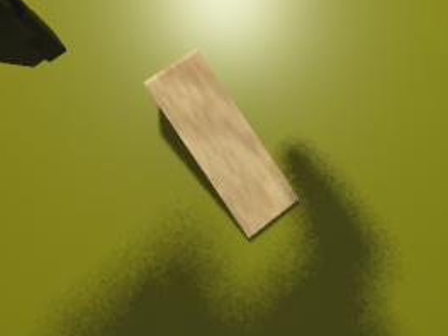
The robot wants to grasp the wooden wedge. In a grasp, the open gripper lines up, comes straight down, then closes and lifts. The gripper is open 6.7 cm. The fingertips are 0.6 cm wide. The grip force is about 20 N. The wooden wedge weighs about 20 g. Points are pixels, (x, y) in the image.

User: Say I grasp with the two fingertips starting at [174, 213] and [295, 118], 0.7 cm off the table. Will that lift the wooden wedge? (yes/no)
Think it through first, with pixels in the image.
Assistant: Way in: clear.
The fingers overlap it by 0.6 cm from their tips.
Width at the pads: 2.7 cm
Once gripped, the pads press on it head-on.
Weight: about 20 g
Center of mass: [210, 125], 2.1 cm horizontally from the middle of where it's gripped
The pads can hold that.
Answer: yes
